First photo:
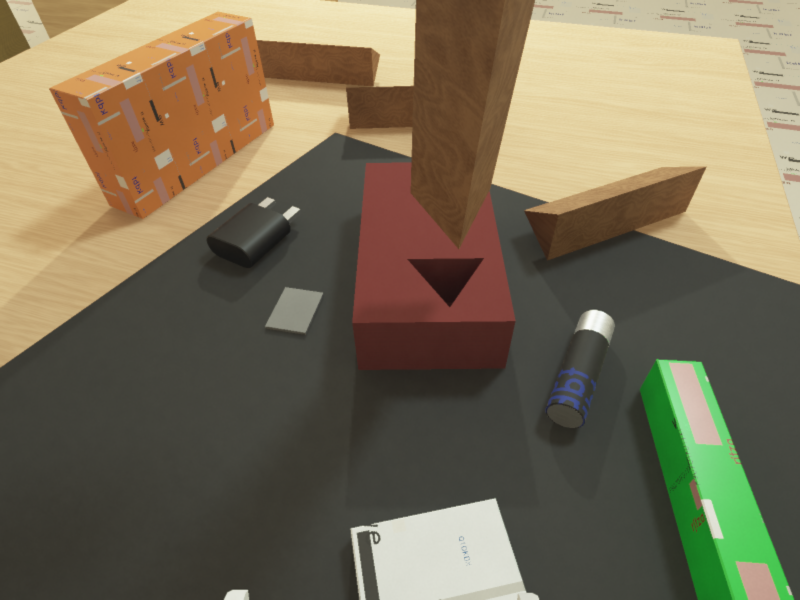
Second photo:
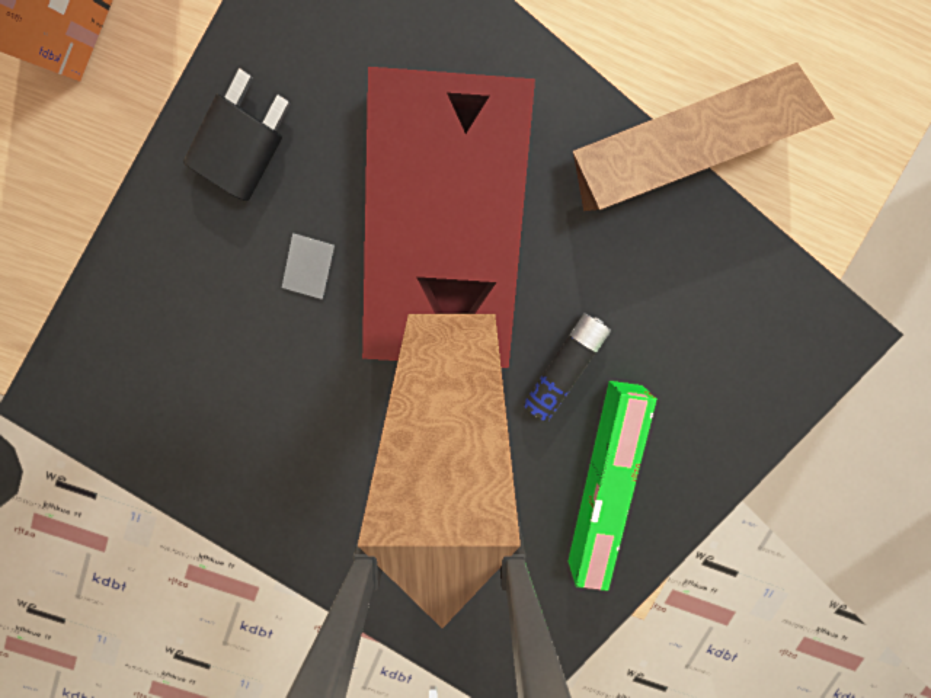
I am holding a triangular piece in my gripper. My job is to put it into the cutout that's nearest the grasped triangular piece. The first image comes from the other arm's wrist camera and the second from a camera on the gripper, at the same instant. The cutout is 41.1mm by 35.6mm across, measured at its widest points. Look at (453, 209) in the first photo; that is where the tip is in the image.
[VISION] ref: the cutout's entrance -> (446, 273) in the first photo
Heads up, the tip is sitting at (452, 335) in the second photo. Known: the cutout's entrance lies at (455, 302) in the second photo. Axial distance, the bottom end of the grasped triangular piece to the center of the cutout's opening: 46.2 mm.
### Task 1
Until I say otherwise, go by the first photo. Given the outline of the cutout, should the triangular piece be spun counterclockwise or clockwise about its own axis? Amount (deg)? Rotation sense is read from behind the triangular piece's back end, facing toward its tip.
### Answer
Clockwise, 4 degrees
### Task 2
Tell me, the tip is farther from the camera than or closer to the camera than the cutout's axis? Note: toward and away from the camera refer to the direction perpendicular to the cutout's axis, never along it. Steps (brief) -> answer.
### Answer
Tip at (453, 209), cutout at (446, 273)
Gap along the axis ≈ 46.2 mm
Pushed straight in, it lands at (448, 284)
Its miss has a component of 10.0 px closer to the camera
Scale that way ≈ 1.36 px/mm
Offset = 10.0 / 1.36 = 7.4 mm
So: Closer
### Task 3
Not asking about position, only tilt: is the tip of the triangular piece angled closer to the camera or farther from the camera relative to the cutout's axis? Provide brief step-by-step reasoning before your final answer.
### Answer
If it were straight, the triangular piece would be seen about 54° from end-on
It's seen about 37° from end-on
Its back end leans 54 - 37 = 17° closer to the camera, so its tip points farther from the camera
So: Farther
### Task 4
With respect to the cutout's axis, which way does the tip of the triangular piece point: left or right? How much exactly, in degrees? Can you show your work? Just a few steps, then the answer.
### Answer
Tip at (453, 209)
50 mm back along its center line: (465, 123)
If it were straight, that would be at (460, 99)
The difference has a component of 6.6 px right
At about 2.76 px/mm, that's 6.6 / 2.76 = 2.4 mm
Its back end leans asin(2.4 / 50) = 3° that way, so its tip points left
So: Left, 3 degrees
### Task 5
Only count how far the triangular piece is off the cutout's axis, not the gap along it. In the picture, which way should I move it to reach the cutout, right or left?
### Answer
left
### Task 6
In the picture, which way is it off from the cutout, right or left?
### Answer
right
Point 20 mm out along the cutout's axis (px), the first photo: (448, 244)
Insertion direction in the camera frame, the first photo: [0.01, 0.69, 0.73]
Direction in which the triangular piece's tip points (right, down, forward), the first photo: [0.00, 0.45, 0.89]
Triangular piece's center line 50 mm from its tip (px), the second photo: (448, 405)
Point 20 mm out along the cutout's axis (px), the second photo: (454, 308)
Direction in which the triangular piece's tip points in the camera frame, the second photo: [0.00, -0.51, 0.86]
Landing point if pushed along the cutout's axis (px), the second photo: (454, 316)
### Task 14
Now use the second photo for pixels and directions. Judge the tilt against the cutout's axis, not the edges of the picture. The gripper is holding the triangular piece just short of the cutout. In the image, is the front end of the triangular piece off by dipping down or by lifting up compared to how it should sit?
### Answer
up
